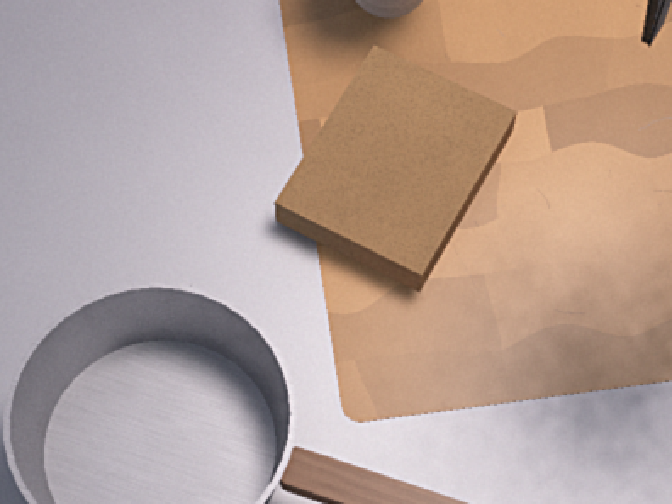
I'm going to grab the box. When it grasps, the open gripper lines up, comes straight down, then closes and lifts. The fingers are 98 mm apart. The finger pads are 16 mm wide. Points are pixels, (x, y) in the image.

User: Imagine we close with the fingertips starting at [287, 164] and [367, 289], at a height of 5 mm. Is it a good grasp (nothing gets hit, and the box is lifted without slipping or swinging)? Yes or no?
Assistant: No
